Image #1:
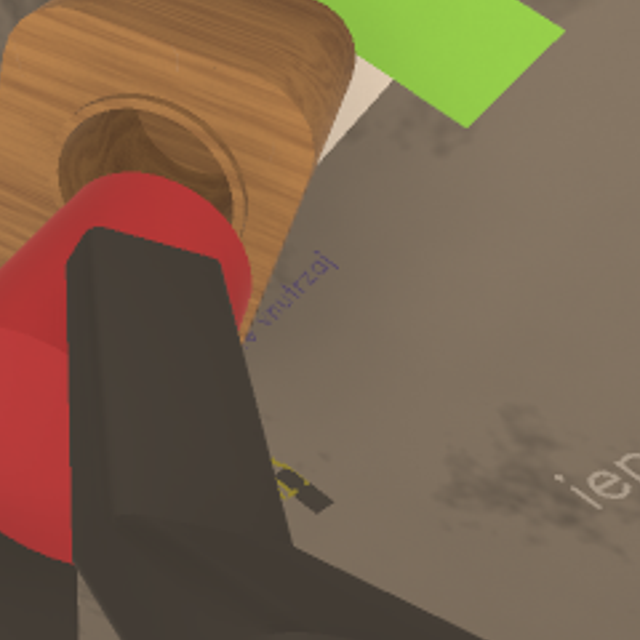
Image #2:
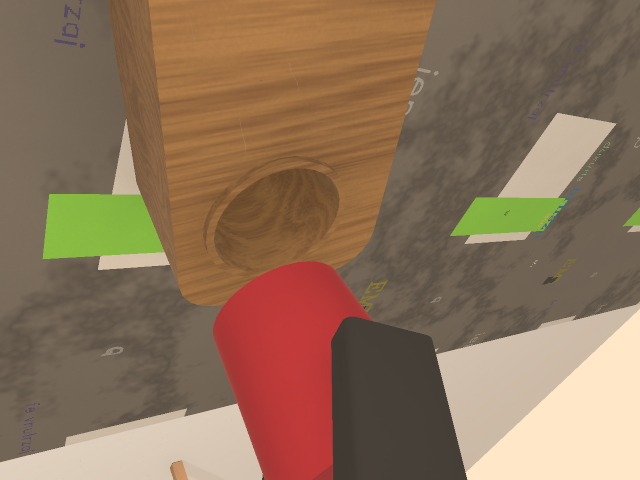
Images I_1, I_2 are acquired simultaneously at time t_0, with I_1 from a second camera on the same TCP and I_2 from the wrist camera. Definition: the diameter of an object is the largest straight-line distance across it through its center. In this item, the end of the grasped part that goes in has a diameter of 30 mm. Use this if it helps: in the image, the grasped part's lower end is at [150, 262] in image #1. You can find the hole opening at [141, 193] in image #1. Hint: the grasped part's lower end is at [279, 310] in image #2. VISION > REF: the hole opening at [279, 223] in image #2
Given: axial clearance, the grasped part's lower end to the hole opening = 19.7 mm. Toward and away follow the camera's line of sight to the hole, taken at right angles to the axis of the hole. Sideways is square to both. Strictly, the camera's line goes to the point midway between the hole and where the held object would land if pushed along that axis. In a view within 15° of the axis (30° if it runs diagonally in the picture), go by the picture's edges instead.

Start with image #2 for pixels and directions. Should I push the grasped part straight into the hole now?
Not yet. Move the grasped part 9.4 mm to the right and 0.6 mm nearer to the camera. Then guide it straight in.
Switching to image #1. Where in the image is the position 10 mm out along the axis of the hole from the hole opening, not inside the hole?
[117, 225]
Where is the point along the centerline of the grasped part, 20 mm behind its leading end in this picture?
[91, 353]
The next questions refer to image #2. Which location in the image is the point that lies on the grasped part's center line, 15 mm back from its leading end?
[312, 370]
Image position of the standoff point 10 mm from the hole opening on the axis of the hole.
[298, 253]
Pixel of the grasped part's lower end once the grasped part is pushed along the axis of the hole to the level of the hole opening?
[244, 245]
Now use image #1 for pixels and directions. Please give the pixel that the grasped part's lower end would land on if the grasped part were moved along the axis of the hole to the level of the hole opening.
[195, 194]
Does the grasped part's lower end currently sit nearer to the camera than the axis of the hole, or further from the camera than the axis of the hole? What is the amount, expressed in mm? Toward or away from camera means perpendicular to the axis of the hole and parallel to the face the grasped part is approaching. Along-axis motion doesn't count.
6.2 mm nearer
